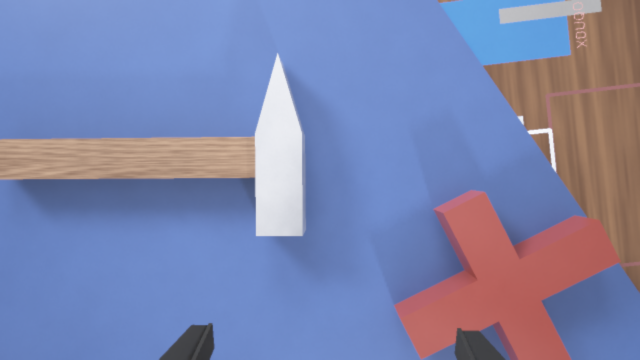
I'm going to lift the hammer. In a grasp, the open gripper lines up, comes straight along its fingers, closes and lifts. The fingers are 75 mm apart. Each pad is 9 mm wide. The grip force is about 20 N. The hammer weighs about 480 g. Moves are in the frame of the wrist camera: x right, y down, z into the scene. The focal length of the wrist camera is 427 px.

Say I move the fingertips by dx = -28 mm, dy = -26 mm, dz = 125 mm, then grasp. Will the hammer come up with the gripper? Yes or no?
Yes

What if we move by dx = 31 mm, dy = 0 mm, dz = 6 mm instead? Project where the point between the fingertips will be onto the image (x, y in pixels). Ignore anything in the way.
[427, 330]

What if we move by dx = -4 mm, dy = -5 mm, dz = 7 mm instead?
[321, 315]
